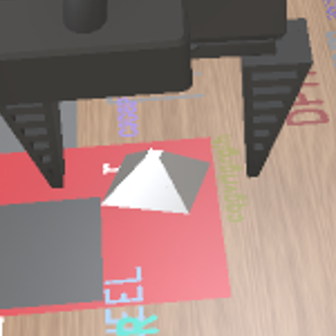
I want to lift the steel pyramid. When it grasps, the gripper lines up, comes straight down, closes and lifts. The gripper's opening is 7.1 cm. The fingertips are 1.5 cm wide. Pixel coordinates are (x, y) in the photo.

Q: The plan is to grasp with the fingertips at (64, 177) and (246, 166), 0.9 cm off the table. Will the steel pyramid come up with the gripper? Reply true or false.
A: false
